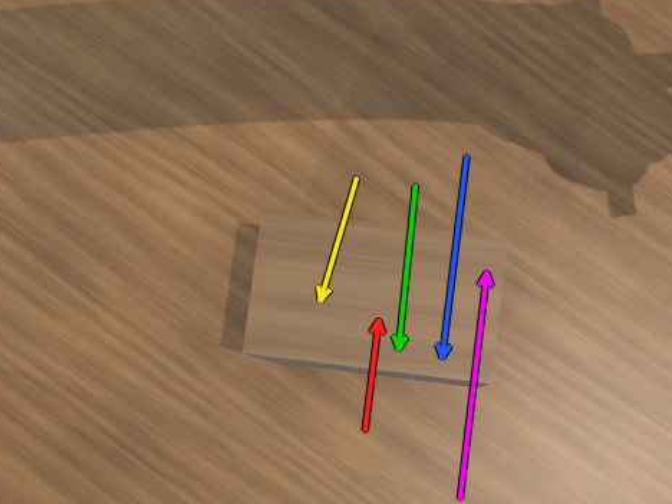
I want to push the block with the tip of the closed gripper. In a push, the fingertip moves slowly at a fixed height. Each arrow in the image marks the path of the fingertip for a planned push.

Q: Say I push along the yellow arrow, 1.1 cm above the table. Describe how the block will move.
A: It slides, and turns counterclockwise by about 45° (seen from above).

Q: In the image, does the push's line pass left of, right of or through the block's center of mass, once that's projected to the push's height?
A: Left of it

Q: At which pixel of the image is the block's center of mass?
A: [378, 305]

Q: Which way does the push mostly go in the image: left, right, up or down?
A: down

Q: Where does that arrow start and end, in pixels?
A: From [356, 178] to [320, 299]
